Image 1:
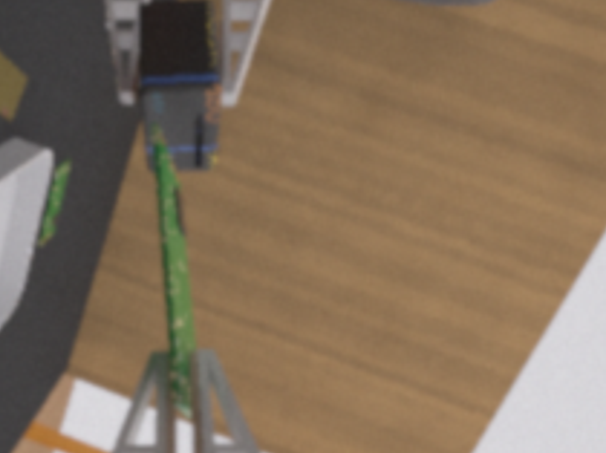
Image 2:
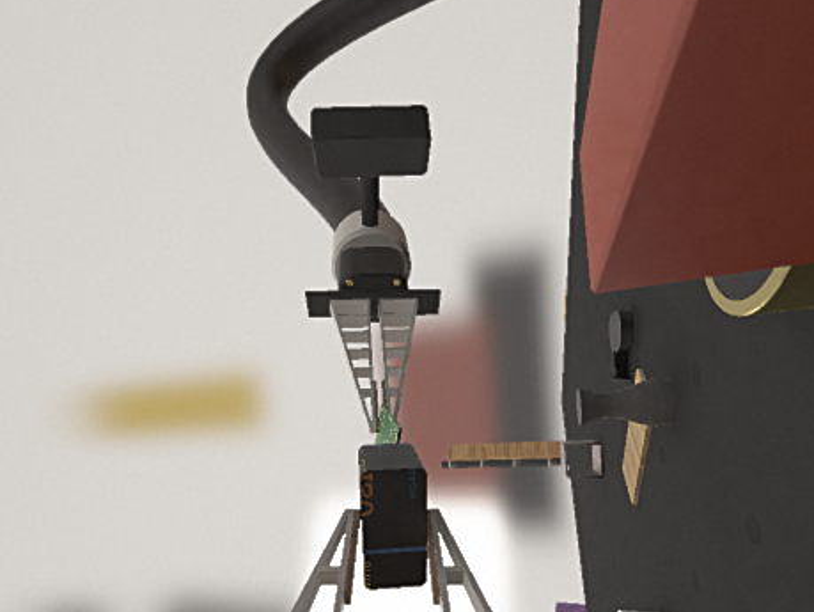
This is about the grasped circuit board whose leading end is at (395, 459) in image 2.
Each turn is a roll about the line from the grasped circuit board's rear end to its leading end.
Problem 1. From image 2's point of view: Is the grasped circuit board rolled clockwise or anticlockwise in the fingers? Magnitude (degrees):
clockwise, 11°

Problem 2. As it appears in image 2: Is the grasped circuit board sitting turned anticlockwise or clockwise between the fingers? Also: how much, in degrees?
clockwise, 11°

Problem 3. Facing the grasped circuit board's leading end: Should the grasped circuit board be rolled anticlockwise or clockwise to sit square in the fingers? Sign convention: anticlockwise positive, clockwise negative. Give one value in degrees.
11
